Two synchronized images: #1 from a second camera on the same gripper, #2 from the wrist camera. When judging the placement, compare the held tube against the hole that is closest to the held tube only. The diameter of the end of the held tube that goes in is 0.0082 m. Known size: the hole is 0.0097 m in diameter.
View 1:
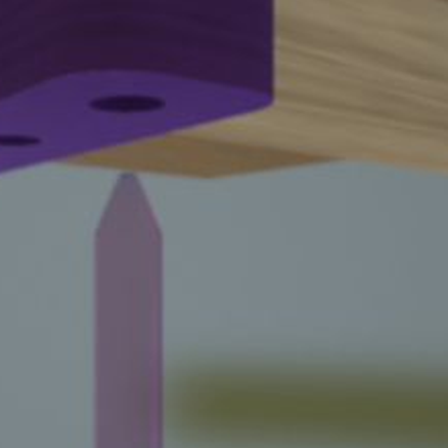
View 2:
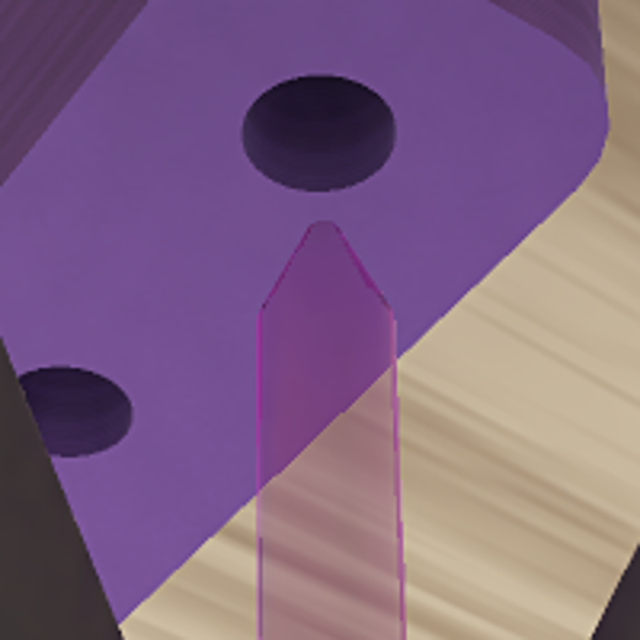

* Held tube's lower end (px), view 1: [128, 174]
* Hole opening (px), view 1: [127, 104]
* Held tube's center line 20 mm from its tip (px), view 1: [128, 336]
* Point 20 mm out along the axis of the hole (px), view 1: [127, 266]
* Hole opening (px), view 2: [319, 134]
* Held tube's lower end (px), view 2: [323, 232]
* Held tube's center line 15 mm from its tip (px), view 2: [327, 426]
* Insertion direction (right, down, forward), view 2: [-0.01, -0.88, 0.48]
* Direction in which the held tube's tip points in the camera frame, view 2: [-0.01, -0.88, 0.48]
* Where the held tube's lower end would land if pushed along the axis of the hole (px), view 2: [321, 127]
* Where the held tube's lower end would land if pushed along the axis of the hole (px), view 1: [128, 103]
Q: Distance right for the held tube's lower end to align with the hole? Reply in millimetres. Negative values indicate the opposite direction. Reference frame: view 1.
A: -0.1
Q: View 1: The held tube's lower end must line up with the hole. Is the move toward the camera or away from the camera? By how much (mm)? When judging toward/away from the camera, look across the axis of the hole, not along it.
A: 0.6 mm away
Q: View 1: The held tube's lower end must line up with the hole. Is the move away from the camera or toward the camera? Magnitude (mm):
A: 0.6 mm away
